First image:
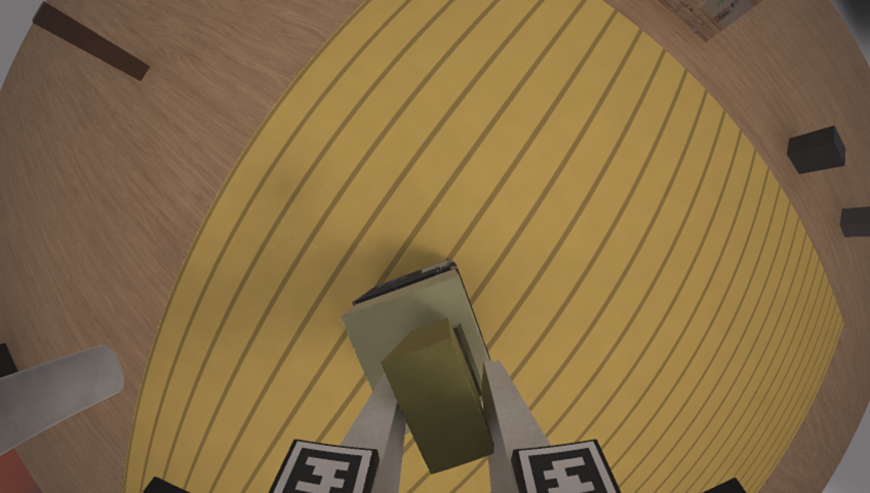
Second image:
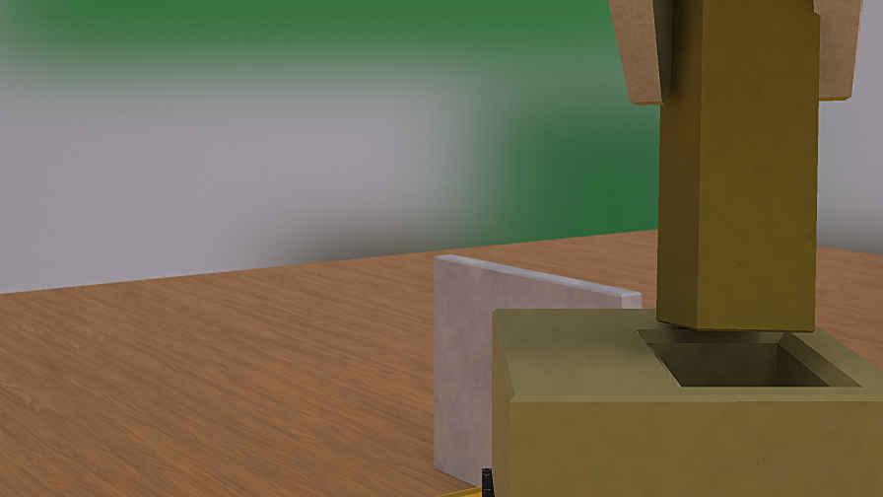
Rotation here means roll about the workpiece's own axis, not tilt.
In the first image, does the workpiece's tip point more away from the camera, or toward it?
away

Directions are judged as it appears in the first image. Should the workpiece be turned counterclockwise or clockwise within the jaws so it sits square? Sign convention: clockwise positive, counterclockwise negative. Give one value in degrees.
21
